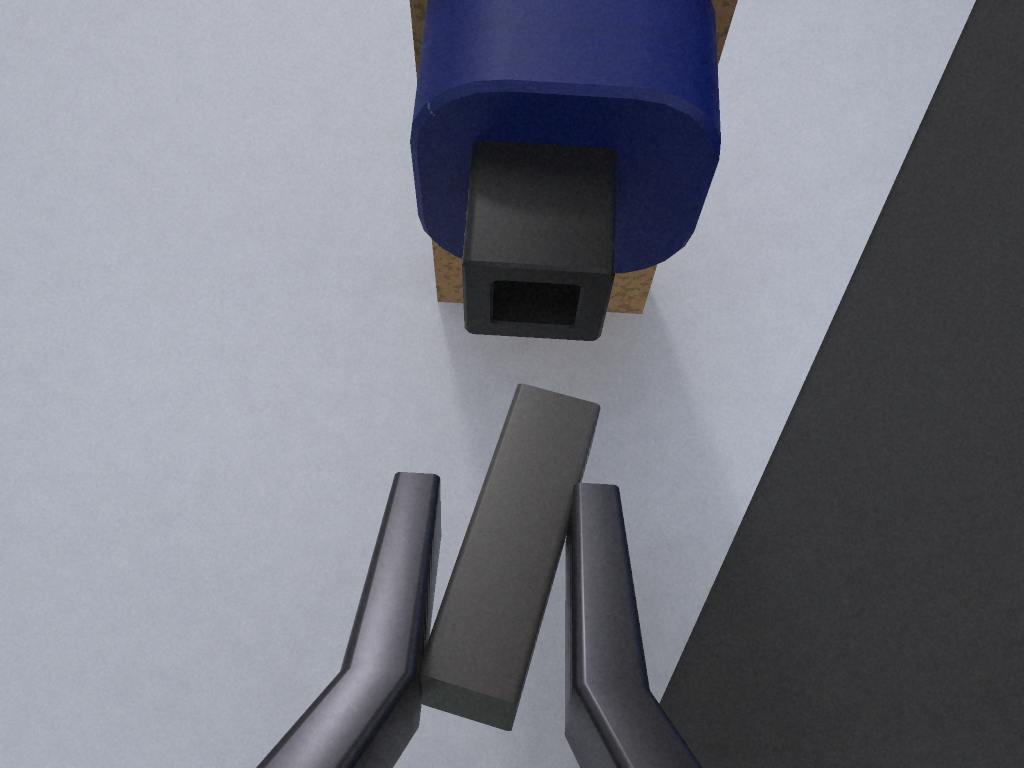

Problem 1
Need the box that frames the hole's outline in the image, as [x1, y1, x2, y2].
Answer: [492, 281, 581, 328]
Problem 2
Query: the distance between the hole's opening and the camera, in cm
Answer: 11.5 cm
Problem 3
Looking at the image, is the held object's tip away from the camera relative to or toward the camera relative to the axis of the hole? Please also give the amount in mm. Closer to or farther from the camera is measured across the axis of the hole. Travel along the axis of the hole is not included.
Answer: Away, 4.0 mm
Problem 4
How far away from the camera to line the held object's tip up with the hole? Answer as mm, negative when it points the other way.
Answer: -4.0
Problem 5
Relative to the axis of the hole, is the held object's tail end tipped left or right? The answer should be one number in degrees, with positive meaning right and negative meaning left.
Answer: -13
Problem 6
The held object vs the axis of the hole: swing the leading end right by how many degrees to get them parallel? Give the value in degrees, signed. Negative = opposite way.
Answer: -13
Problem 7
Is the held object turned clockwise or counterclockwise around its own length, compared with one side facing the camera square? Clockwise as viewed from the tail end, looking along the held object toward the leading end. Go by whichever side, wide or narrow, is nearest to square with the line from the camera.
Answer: Counterclockwise
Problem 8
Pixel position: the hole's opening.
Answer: x=535, y=305
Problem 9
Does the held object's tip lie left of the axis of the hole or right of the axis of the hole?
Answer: Right
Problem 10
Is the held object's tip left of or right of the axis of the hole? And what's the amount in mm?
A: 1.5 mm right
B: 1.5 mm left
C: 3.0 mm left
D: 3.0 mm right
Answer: D
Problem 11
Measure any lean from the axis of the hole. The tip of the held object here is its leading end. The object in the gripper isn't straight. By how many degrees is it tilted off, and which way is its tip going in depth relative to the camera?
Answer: 11°, tip away from the camera
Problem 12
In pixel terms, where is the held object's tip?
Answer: x=555, y=416
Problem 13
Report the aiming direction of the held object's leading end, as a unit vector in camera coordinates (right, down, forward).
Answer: [0.28, -0.78, 0.56]
